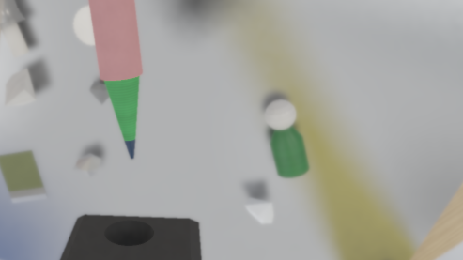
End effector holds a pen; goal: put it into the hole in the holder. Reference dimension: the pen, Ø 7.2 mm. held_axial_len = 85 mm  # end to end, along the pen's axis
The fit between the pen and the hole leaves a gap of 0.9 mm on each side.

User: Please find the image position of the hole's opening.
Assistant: (129, 232)

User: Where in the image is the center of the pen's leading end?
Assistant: (132, 158)

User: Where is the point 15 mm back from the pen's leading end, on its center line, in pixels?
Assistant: (121, 74)

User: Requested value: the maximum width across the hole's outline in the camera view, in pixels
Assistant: 49

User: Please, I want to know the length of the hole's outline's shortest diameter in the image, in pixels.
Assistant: 26

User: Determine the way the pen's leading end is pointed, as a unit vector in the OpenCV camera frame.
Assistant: [0.12, 0.92, 0.38]

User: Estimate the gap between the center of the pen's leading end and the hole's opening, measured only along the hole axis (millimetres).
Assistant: 13

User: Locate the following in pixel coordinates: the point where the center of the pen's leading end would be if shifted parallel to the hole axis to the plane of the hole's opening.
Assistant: (133, 220)

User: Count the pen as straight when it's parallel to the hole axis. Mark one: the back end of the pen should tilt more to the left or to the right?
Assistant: right

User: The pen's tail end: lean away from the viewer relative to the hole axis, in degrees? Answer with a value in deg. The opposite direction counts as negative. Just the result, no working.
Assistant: 1

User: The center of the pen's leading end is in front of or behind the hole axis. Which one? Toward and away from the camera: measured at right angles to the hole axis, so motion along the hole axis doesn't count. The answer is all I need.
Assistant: Behind

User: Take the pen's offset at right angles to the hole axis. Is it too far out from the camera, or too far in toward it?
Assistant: Too far out from the camera, 4 mm.

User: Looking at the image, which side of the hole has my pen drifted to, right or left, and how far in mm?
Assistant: Right, 1 mm

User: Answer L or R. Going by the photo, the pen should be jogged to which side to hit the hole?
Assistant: L
